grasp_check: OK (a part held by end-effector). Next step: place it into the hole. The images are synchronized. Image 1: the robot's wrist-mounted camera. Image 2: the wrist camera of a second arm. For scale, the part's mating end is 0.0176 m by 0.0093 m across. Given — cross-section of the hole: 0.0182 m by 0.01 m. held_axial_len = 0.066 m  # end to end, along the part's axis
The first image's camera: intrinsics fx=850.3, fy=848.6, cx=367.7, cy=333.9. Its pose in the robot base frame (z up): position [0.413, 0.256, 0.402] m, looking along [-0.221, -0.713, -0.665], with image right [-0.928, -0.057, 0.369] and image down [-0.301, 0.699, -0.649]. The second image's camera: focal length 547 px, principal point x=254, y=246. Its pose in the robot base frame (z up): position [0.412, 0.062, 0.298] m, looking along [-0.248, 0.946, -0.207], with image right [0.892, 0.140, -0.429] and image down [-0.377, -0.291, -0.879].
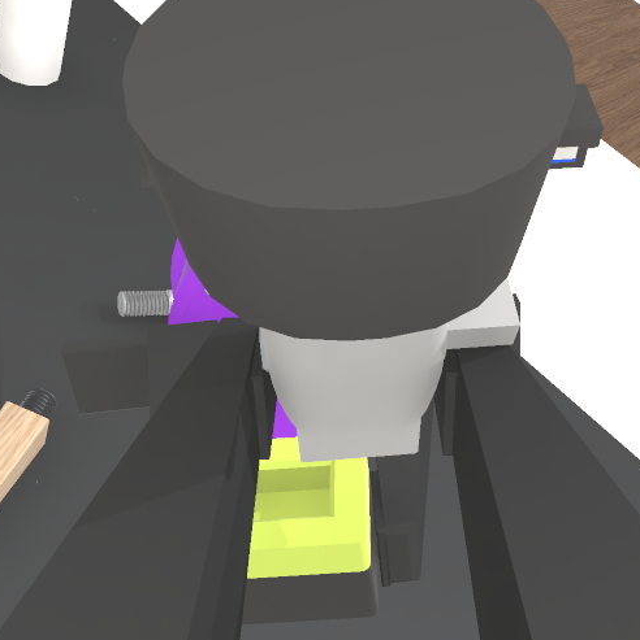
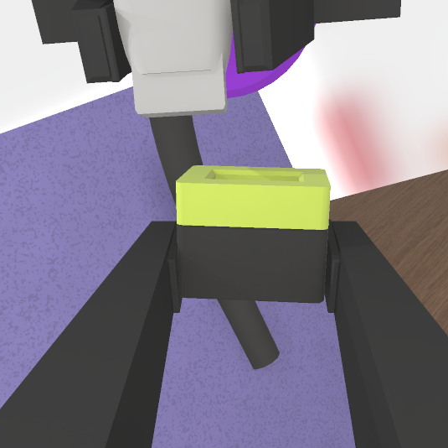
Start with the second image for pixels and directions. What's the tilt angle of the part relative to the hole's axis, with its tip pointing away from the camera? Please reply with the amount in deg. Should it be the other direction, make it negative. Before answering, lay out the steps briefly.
If it were straight, the part would be seen about 86° from end-on
It's seen about 95° from end-on
Its back end leans 95 - 86 = 9° further from the camera, so its tip points nearer to the camera
So: -9
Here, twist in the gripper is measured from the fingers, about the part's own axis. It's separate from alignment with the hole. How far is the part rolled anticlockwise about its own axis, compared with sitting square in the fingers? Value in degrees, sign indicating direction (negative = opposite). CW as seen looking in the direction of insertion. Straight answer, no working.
+4
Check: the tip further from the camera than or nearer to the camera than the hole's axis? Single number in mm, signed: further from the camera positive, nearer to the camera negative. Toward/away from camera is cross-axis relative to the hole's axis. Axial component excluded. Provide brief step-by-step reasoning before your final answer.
The second image: tip at x=183, y=113, hole at x=255, y=175
The first image: tip at x=356, y=432, hole at x=273, y=490
Let g be the gap along the axis, d the offset away from the second image's camera, and s the offset to the right in the second image
s ≈ -14.9 mm
In the second image it looks 12.1 mm out along the axis: 0.99 g + 0.17 d + 0.01 s = 12.1
In the first image it looks 4.7 mm out along the axis: 0.6 g - 0.79 d + 0.12 s = 4.7
Solving: g = 12.2 mm, d = 1.0 mm
So: +1.0
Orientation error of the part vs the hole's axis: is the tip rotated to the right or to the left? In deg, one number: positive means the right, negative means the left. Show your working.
Tip at x=183, y=113
10 mm back along its center line: x=179, y=62
If it were straight, that would be at x=182, y=61
The difference has a component of 3.3 px to the left
At about 5.05 px/mm, that's 3.3 / 5.05 = 0.7 mm
Its back end leans asin(0.7 / 10) = 4° that way, so its tip points to the right
So: +4
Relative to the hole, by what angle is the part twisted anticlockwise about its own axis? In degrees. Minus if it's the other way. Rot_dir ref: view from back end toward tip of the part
+4
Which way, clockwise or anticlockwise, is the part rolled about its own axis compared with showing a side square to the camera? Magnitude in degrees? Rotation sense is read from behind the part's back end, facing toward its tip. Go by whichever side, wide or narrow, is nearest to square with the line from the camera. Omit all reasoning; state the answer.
clockwise, 7 degrees
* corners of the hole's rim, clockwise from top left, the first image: x=221, y=469, x=329, y=462, x=328, y=512, x=215, y=519
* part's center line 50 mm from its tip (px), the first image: x=351, y=189
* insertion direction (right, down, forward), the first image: [0.09, 0.72, 0.69]
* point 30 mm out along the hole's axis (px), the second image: x=258, y=20
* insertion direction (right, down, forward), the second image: [-0.02, 0.95, 0.30]
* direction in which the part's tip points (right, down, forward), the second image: [0.06, 0.99, 0.15]
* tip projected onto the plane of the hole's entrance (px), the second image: x=184, y=173
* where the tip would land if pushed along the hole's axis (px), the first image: x=364, y=480
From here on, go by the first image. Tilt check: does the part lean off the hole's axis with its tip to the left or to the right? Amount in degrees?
left, 3 degrees
